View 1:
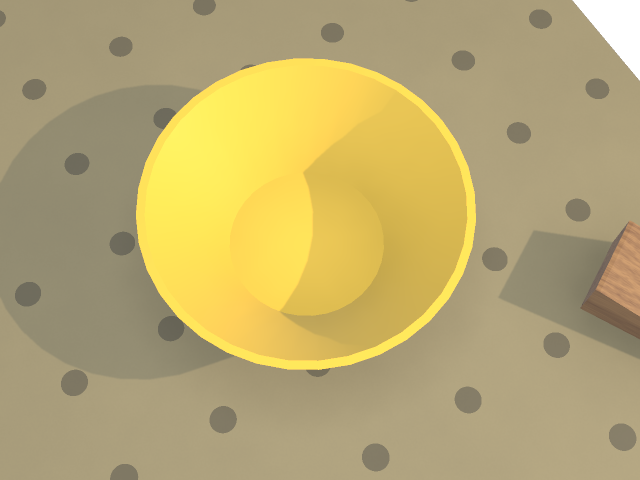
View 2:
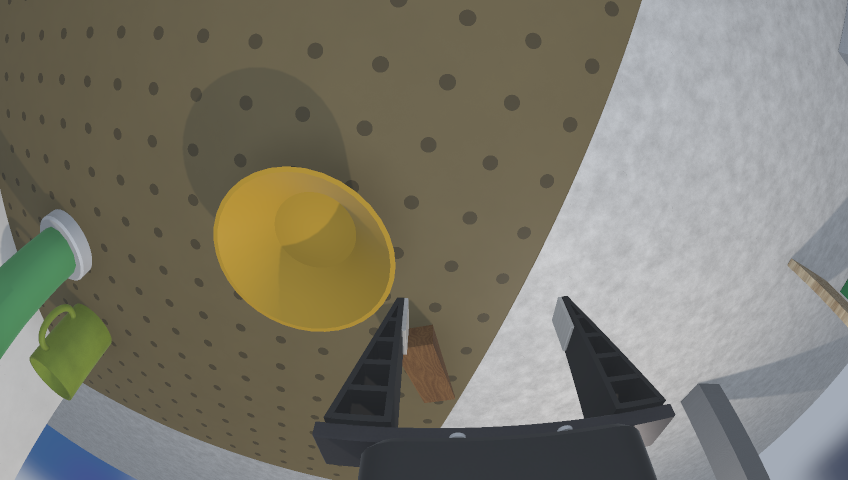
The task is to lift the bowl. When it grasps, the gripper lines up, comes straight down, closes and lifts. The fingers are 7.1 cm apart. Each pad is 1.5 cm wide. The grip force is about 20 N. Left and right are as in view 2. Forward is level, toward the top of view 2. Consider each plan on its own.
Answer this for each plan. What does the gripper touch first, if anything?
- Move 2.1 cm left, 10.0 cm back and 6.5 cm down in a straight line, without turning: Nothing
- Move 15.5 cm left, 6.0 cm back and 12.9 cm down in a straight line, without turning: The bowl
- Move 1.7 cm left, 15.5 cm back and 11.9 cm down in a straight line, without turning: The wedge
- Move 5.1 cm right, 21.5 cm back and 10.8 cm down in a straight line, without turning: Nothing
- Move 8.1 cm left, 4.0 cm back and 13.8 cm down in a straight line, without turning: The bowl
